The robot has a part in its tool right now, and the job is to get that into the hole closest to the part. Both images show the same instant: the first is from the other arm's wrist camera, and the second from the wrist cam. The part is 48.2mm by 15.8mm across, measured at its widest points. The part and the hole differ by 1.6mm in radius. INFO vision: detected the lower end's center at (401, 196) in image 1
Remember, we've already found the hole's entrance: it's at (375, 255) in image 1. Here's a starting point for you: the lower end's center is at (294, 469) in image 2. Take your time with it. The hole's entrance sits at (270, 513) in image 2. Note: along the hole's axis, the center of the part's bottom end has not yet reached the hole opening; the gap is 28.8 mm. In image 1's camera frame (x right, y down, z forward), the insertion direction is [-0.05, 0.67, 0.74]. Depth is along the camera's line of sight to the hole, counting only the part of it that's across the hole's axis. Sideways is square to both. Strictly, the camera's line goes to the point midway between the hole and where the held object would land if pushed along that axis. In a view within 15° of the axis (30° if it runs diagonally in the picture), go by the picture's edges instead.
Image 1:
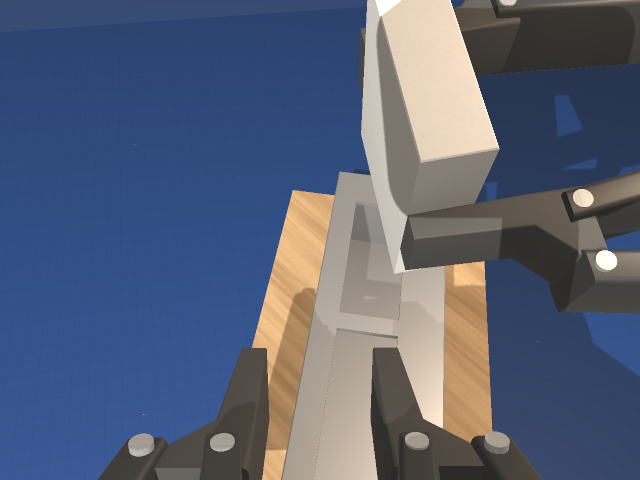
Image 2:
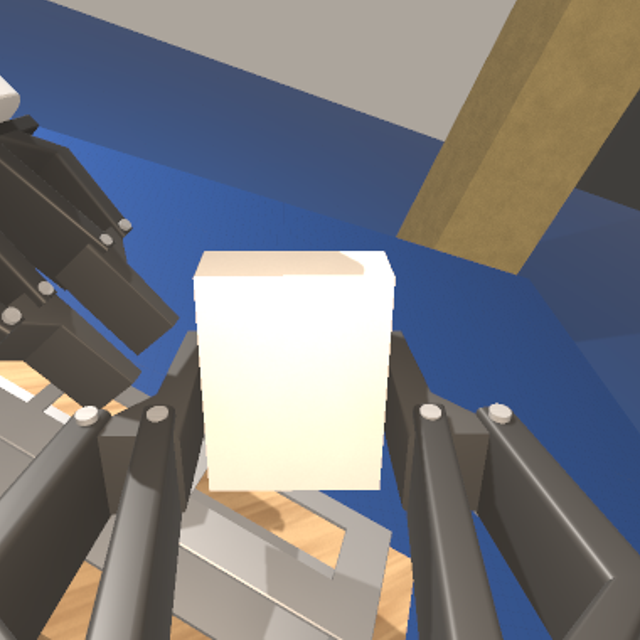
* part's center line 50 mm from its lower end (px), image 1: (420, 103)
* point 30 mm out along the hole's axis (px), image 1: (385, 191)
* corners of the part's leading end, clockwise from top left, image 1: (361, 134), (408, 126), (446, 264), (393, 274)
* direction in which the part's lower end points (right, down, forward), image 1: [0.02, 0.37, 0.93]
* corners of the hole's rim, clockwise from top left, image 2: (215, 454), (347, 528), (332, 580), (189, 496)
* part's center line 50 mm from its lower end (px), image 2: (294, 322)
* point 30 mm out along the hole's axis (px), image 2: (301, 455)
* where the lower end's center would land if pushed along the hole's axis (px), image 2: (264, 526)
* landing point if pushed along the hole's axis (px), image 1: (390, 257)
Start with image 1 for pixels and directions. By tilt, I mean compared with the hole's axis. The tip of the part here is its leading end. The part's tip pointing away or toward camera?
away
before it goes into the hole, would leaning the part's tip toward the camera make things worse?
no
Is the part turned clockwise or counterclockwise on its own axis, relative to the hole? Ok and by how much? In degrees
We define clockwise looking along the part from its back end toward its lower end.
counterclockwise, 18°
